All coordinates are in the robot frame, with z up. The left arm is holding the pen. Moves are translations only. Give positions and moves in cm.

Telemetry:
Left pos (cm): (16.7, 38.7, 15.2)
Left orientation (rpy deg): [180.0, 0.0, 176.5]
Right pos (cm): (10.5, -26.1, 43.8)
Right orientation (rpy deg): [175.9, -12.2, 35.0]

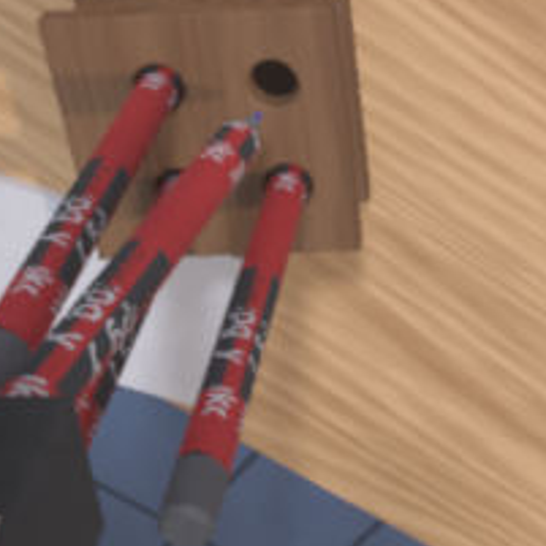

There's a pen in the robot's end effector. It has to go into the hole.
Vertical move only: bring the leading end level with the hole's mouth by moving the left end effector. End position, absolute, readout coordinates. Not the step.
(16.7, 38.7, 14.0)
